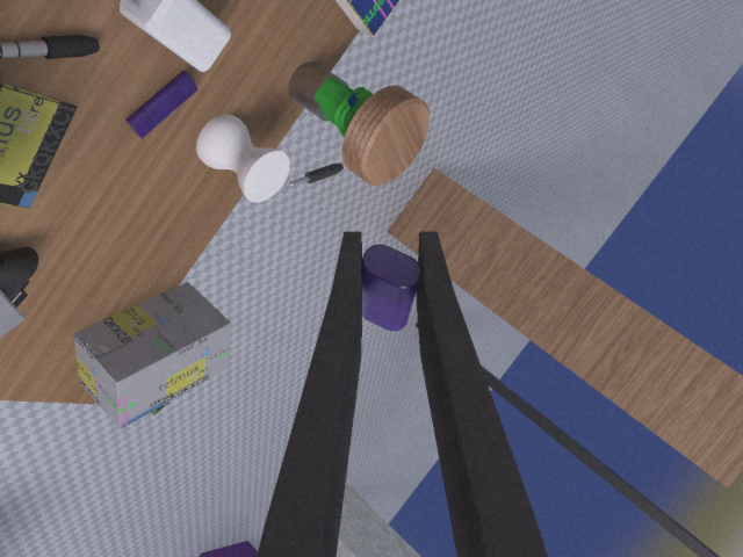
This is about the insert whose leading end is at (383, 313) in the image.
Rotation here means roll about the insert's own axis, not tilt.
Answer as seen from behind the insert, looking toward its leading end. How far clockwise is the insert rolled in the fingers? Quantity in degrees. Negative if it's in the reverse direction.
26
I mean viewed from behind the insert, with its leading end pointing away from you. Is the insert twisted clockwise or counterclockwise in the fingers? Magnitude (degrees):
clockwise, 26°
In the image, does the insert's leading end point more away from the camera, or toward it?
away
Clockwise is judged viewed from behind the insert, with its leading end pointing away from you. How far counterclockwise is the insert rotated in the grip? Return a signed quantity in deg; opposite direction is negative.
-26
